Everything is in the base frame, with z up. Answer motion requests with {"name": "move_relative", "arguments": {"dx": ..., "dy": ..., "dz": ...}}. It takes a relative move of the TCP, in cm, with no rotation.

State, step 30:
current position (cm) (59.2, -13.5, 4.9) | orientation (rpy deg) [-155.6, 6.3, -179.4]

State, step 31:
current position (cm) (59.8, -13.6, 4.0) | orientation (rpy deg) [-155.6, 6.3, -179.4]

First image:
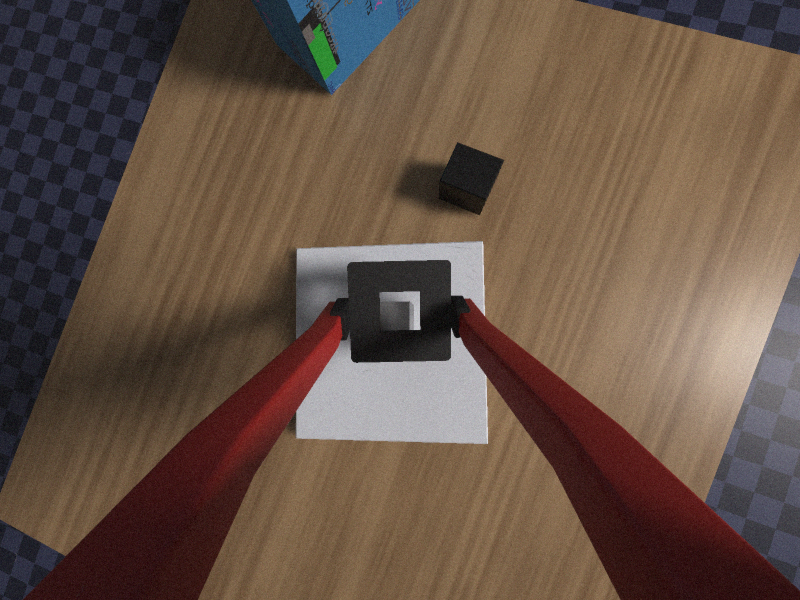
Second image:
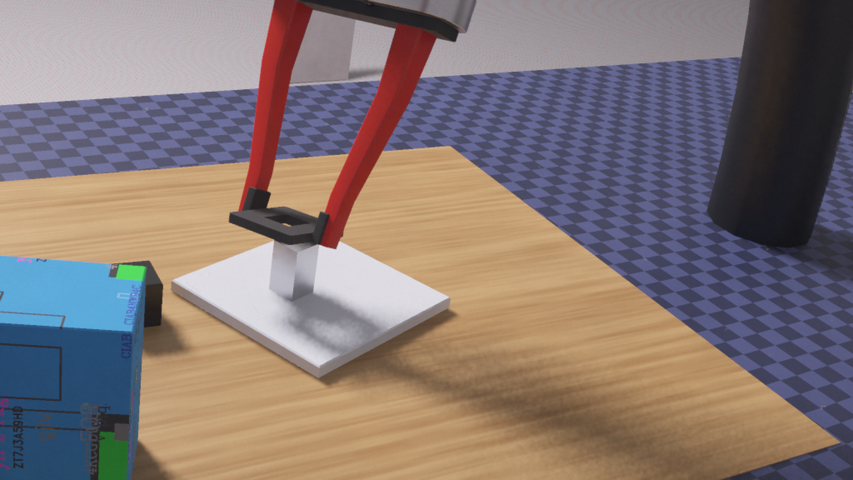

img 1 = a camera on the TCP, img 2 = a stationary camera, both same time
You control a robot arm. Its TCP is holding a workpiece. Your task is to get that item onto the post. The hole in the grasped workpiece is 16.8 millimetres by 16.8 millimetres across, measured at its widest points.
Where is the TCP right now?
(59.8, -13.6, 4.0)
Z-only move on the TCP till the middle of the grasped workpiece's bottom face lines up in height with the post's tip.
{"name": "move_relative", "arguments": {"dx": 0.0, "dy": 0.0, "dz": -0.6}}
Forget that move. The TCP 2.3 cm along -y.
{"name": "move_relative", "arguments": {"dx": 0.0, "dy": -2.3, "dz": 0.0}}
